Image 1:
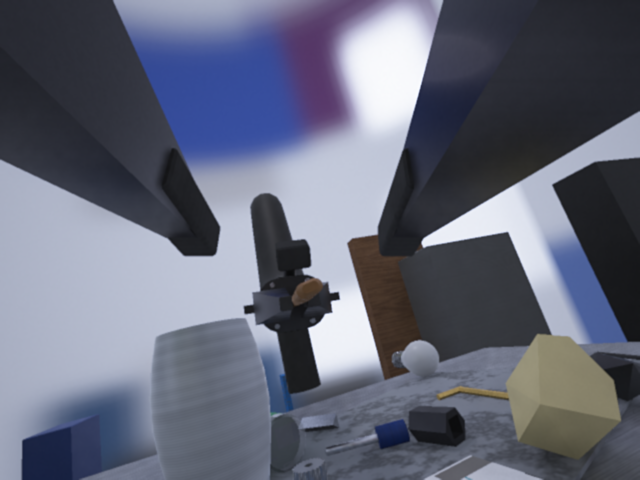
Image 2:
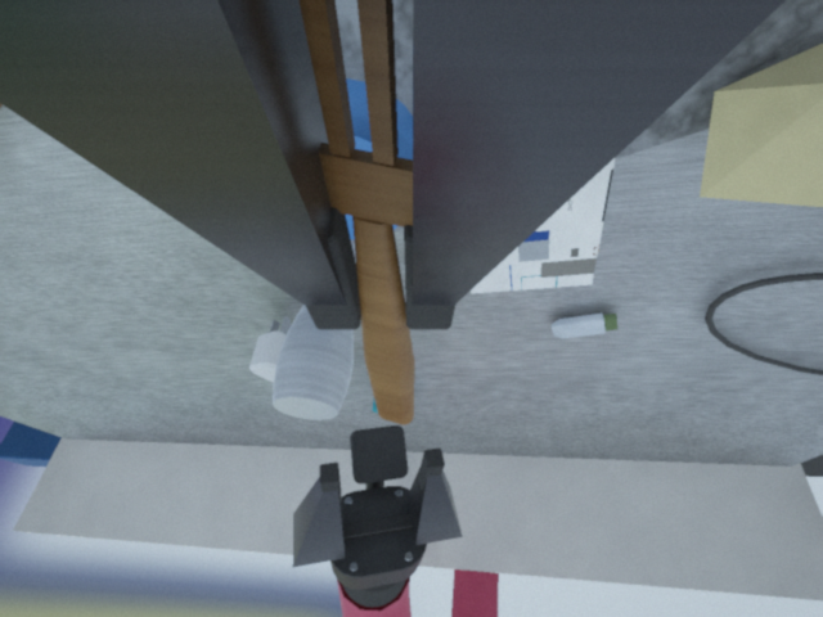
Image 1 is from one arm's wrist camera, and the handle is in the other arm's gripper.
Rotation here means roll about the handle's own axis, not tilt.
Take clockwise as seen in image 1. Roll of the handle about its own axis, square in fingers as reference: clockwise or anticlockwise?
Anticlockwise
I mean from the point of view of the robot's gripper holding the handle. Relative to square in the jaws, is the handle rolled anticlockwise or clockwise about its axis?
Clockwise
